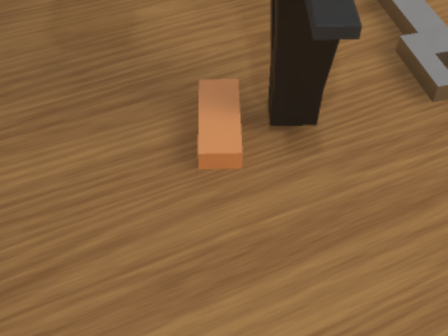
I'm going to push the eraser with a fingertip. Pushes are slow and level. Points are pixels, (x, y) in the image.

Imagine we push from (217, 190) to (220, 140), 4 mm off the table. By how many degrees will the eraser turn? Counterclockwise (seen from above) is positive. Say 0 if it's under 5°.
0
